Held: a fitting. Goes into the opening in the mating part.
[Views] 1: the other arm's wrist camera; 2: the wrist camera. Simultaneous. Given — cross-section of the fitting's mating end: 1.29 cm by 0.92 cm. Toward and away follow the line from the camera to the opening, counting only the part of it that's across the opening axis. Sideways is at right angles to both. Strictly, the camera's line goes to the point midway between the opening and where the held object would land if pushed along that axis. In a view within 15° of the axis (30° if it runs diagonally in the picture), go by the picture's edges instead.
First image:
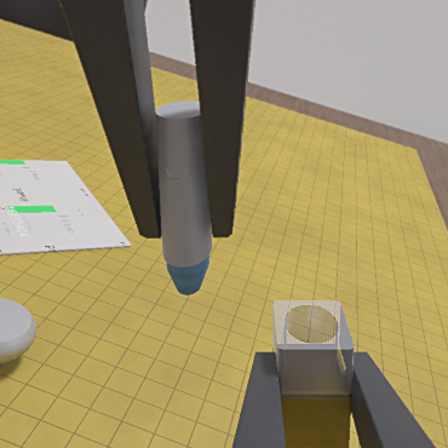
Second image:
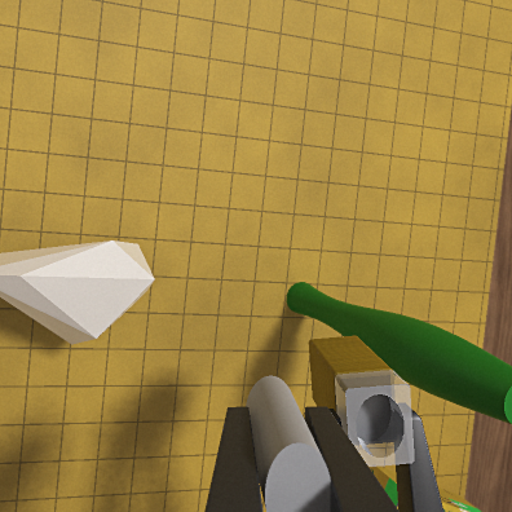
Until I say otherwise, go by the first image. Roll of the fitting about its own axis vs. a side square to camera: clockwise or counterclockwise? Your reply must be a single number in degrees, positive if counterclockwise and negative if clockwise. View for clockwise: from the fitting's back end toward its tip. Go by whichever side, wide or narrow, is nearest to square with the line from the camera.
-10
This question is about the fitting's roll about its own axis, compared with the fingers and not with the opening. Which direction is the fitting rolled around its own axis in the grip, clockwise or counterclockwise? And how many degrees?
0°
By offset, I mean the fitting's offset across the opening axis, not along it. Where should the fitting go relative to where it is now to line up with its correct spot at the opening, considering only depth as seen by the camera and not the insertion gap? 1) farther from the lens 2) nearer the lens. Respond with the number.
2
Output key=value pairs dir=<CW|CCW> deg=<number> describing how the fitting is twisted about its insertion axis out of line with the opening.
dir=CW deg=4
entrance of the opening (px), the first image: (311, 323)
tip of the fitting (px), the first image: (188, 286)
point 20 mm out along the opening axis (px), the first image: (313, 233)
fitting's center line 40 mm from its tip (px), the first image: (183, 110)
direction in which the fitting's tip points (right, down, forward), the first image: [0.01, 0.96, 0.29]
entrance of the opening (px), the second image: (380, 426)
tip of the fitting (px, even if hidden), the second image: (264, 399)
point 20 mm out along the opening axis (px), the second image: (411, 467)
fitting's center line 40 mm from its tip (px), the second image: (298, 494)
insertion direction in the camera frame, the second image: [-0.02, -0.04, 1.00]
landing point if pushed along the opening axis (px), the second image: (262, 394)
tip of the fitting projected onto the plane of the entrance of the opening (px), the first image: (189, 299)
